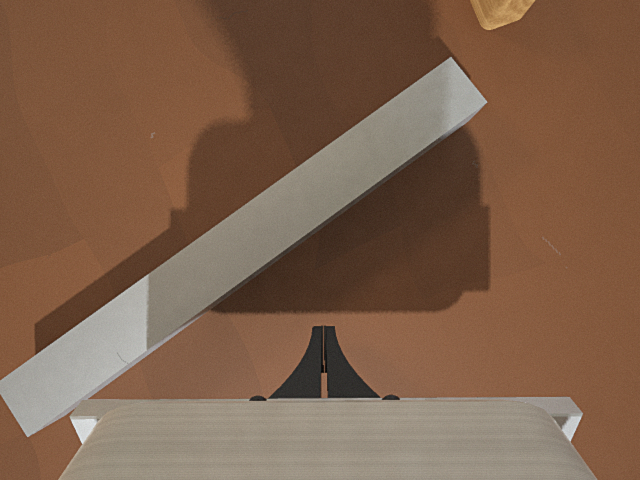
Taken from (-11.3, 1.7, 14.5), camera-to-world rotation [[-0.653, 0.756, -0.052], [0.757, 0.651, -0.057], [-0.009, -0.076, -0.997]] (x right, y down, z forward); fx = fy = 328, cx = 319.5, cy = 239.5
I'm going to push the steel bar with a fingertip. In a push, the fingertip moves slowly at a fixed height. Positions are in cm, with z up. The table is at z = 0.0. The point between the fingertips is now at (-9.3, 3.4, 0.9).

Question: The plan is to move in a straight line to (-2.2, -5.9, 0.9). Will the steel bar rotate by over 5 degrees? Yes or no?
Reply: Yes

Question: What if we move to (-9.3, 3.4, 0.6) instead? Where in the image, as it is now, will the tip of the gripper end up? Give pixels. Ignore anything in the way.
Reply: (323, 327)

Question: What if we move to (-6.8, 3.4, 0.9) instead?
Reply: (283, 376)

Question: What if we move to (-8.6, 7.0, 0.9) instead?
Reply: (379, 403)
